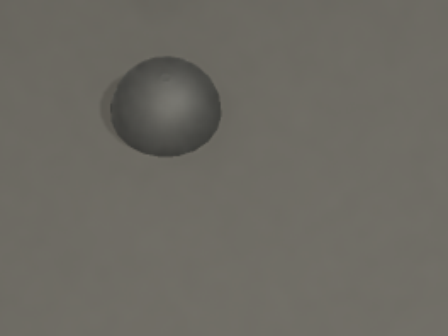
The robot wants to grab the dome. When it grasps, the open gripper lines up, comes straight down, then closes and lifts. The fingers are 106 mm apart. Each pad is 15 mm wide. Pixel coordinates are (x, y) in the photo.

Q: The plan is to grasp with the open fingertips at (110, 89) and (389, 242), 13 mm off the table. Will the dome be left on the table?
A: Yes.
